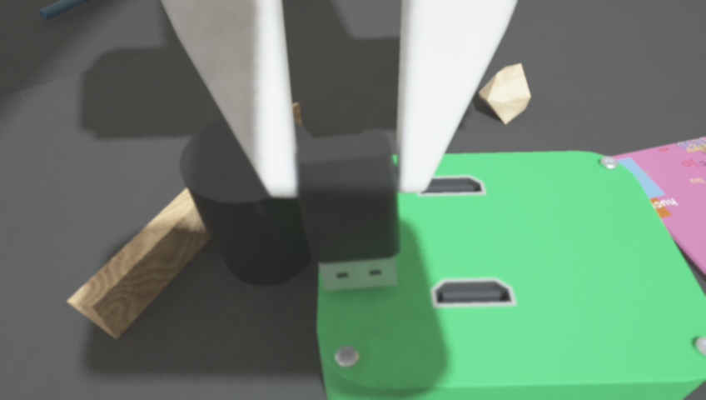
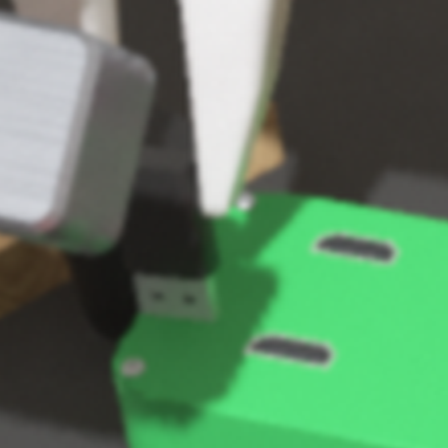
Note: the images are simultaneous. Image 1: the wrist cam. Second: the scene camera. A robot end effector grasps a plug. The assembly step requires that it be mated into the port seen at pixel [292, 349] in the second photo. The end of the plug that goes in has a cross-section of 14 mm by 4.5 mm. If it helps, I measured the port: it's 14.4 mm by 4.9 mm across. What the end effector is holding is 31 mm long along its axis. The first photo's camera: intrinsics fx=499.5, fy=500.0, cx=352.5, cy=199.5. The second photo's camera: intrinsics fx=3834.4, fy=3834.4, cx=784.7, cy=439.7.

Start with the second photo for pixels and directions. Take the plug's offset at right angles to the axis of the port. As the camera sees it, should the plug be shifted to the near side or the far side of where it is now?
the near side
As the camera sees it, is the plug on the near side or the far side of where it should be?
the far side
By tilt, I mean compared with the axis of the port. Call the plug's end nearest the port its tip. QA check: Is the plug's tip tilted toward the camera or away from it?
The tip is tilted 8° toward the camera.
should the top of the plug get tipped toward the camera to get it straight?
yes
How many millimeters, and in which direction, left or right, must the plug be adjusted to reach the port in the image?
17.7 mm, right
